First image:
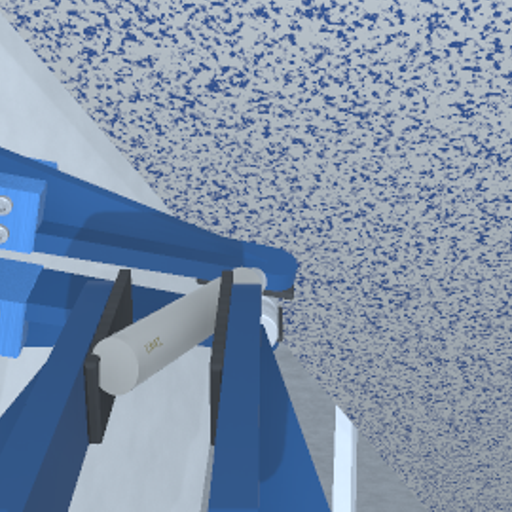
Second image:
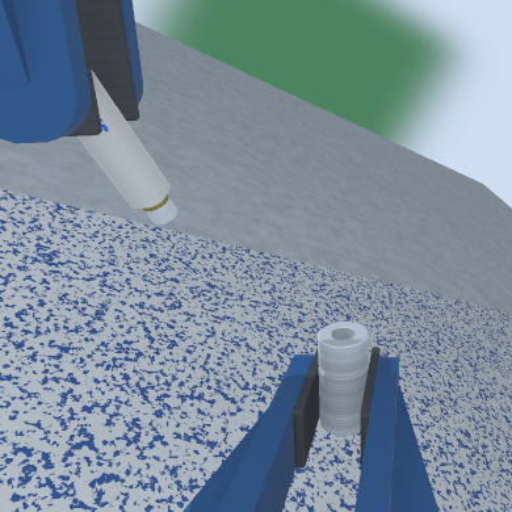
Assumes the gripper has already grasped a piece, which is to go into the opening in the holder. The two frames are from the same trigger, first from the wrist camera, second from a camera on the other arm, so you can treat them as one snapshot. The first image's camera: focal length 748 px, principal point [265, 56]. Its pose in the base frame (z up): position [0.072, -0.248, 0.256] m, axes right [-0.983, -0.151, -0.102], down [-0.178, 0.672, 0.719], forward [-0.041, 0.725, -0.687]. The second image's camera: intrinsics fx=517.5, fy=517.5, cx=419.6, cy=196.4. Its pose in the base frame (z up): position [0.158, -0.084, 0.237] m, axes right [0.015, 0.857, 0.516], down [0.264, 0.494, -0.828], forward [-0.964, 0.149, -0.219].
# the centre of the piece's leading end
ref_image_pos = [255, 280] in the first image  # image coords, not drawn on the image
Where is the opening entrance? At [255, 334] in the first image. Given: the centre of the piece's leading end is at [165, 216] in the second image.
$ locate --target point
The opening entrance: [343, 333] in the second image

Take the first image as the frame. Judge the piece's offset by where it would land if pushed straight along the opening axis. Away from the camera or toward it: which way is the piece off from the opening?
toward
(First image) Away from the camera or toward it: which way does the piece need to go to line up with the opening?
away
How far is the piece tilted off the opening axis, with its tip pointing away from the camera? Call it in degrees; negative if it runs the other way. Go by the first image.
18.3
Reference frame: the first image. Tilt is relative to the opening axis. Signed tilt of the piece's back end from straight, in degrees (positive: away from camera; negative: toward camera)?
-18.3°
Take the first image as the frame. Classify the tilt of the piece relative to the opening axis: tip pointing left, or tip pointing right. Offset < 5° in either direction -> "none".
Right
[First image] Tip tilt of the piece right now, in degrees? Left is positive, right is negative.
-22.4°
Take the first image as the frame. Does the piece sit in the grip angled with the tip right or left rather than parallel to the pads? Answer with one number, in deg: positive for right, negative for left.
21.8
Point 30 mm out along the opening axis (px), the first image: [251, 426]
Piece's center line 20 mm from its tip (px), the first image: [210, 307]
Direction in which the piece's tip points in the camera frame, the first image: [0.38, 0.04, 0.92]
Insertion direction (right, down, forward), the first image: [0.01, -0.29, 0.96]
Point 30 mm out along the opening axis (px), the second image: [341, 204]
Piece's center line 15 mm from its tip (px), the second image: [122, 156]
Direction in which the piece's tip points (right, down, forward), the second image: [0.20, 0.74, 0.64]
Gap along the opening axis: 28.3 mm
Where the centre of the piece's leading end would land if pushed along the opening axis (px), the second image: [179, 343]
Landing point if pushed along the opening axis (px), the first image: [258, 210]
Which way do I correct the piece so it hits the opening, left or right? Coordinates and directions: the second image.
right
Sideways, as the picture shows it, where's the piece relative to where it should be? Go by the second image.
Too far left
